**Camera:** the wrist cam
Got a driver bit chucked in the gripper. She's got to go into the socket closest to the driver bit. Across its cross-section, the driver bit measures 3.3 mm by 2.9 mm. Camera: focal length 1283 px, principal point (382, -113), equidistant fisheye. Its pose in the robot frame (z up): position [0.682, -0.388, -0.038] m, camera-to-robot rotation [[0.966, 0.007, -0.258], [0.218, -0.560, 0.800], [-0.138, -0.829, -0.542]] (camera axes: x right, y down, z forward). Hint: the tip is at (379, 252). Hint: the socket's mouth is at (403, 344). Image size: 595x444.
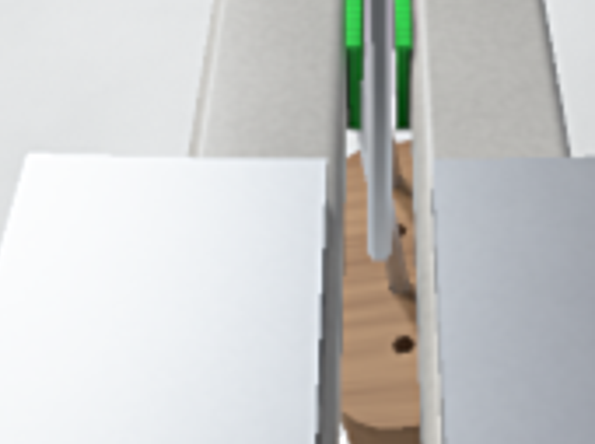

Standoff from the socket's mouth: 27.0 mm
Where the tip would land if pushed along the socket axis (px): (404, 364)
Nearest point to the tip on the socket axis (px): (379, 232)
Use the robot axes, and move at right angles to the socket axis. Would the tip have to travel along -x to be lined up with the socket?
Yes
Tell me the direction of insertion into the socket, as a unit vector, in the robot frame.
[0.00, 0.00, -1.00]
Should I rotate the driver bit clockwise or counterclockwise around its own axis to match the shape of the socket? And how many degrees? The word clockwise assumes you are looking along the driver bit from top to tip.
Can't tell exactly from this view: probably between 31° clockwise and 17° counterclockwise. A closer look or another angle would help.
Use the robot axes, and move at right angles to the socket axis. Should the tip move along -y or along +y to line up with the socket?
+y
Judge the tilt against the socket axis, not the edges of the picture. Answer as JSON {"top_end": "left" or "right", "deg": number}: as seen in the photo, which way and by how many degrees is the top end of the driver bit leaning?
{"top_end": "right", "deg": 8}
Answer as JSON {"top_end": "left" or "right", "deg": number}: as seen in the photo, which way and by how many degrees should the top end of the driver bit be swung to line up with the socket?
{"top_end": "left", "deg": 8}
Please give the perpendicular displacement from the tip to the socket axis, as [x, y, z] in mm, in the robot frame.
[-0.9, 3.7, 0.0]
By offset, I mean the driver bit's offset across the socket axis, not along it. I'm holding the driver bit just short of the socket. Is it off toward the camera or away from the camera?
It's off toward the camera.
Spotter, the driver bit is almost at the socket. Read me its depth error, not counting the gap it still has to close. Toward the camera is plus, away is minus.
+3.8 mm
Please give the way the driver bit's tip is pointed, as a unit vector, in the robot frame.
[-0.13, -0.05, -0.99]
